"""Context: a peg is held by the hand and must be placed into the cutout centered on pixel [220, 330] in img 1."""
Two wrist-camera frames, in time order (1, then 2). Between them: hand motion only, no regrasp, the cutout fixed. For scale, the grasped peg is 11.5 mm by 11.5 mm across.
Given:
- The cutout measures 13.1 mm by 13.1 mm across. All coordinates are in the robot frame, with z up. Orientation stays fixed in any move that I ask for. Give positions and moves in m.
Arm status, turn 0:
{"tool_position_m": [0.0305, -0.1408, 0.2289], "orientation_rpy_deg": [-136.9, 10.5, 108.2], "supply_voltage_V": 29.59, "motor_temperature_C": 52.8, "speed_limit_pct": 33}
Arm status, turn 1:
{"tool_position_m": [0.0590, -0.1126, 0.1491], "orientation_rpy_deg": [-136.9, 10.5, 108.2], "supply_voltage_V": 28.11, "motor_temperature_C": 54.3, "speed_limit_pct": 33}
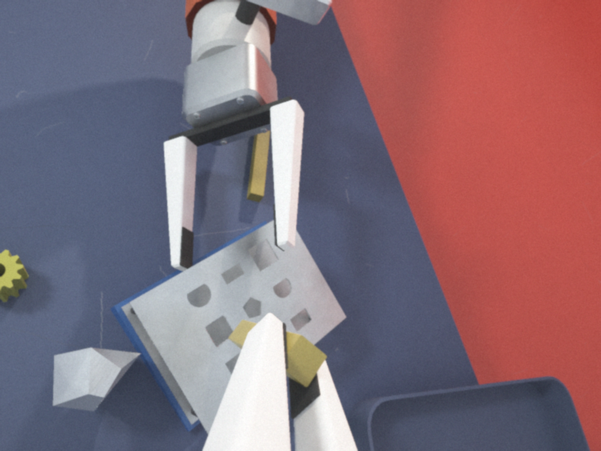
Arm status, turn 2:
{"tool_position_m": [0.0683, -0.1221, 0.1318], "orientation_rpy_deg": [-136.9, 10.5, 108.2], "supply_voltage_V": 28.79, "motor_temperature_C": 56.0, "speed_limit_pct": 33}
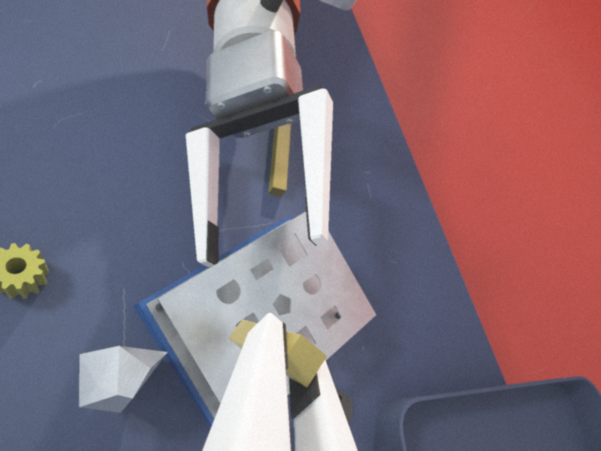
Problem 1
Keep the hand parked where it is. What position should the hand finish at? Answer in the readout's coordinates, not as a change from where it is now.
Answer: [0.0683, -0.1221, 0.1318]
